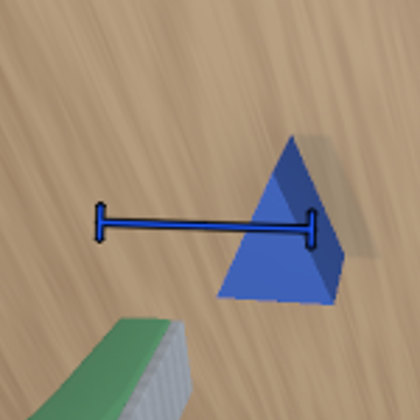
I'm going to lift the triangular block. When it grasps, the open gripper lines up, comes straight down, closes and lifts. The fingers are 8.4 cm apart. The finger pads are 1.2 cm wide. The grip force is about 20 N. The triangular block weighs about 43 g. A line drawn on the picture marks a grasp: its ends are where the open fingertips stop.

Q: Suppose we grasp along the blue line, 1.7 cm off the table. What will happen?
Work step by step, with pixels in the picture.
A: Open fingertips: (100, 222) and (311, 229)
Way in: a finger hits the triangular block at (307, 270).
Answer: A finger hits the triangular block on the way in.
